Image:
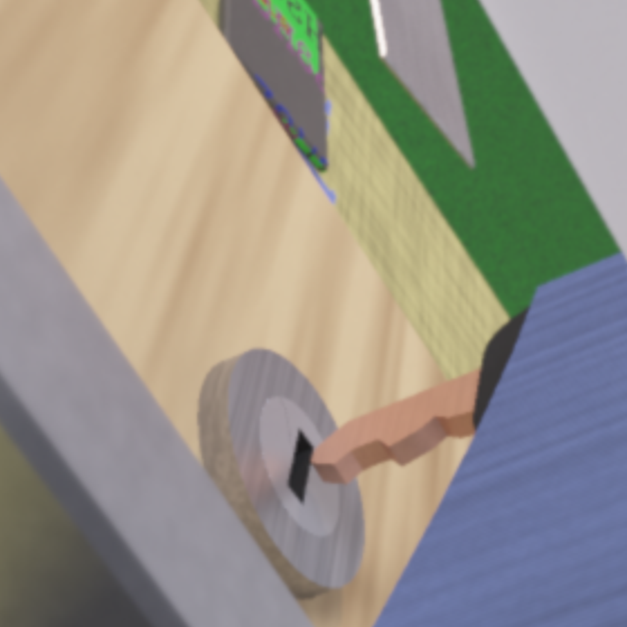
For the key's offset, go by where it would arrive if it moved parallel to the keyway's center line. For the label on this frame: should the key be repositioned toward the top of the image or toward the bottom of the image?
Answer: Top
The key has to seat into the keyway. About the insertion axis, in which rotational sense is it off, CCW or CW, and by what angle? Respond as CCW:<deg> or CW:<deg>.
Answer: CW:7
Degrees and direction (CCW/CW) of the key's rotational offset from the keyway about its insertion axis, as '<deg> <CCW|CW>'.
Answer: 7 CW
